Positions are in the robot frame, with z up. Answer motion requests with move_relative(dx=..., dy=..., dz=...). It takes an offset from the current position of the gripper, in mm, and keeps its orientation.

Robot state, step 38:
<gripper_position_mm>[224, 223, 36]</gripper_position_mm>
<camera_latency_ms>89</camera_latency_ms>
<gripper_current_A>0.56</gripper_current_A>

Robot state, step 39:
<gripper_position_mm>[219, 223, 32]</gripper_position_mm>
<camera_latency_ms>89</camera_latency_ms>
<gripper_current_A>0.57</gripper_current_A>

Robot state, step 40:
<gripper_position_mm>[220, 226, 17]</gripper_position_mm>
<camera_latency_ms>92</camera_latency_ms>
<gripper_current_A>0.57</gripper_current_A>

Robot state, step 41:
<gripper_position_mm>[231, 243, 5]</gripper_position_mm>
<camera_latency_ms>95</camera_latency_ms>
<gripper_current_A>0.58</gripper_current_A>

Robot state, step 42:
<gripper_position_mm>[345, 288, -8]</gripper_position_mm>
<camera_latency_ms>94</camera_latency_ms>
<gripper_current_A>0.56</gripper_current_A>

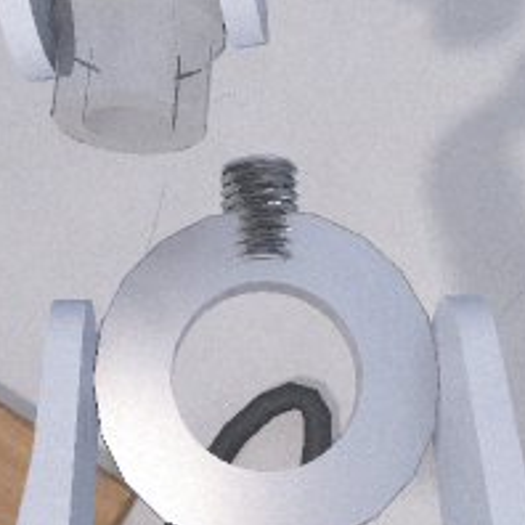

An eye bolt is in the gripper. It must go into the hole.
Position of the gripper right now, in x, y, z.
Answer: [345, 288, -8]
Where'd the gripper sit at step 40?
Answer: [220, 226, 17]
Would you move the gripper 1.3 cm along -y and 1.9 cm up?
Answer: move_relative(dx=0, dy=-13, dz=19)
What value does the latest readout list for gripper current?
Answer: 0.56 A
